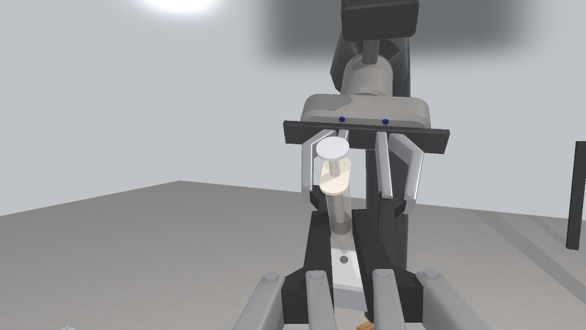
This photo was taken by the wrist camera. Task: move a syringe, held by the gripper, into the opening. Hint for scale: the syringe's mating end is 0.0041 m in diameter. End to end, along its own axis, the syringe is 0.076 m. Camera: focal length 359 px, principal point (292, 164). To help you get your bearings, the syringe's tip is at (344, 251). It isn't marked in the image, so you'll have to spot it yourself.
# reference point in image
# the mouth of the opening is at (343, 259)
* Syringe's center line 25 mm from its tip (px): (340, 223)
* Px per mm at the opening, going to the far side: 1.7
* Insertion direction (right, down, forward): [0.10, 0.63, 0.77]
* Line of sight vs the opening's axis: 25 degrees
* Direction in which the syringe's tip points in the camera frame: [0.16, 0.71, 0.69]
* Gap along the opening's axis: 10 mm
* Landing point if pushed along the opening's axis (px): (343, 259)
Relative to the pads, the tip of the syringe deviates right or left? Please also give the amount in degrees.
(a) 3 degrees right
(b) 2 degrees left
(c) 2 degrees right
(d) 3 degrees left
a
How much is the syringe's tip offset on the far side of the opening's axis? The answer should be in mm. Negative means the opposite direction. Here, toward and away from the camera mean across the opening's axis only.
0
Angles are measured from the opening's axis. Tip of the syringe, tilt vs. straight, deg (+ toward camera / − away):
6°
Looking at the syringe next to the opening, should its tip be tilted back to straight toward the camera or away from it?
Its tip should be tilted back away from the camera.
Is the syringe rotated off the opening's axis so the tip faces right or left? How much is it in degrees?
4 degrees right
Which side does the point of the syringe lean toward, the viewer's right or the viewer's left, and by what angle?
The viewer's right, 4°
